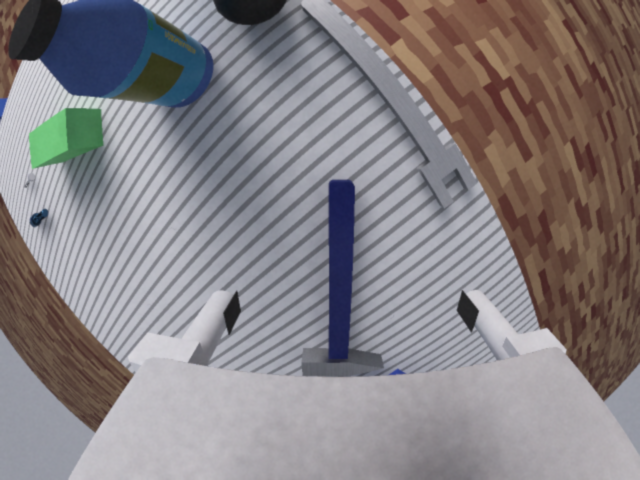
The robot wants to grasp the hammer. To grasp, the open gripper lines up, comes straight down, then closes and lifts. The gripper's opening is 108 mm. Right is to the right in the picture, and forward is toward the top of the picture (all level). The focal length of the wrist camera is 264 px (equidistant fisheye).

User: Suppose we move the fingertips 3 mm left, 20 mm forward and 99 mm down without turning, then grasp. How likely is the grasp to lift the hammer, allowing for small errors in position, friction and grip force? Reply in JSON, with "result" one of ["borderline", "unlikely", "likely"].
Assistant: {"result": "borderline"}

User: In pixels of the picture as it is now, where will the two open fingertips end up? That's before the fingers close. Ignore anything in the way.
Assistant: (271, 211) and (406, 212)
